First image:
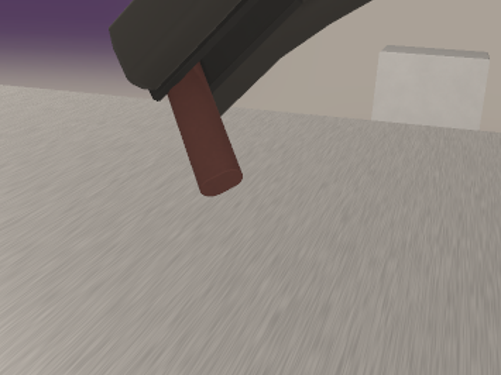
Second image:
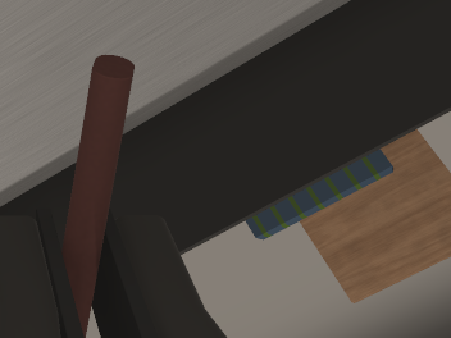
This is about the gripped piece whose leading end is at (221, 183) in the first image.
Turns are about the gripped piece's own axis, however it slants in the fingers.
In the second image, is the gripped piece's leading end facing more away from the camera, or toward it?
Toward
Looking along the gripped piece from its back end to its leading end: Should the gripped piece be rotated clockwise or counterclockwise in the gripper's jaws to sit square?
Clockwise
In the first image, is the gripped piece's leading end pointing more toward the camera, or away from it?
Toward
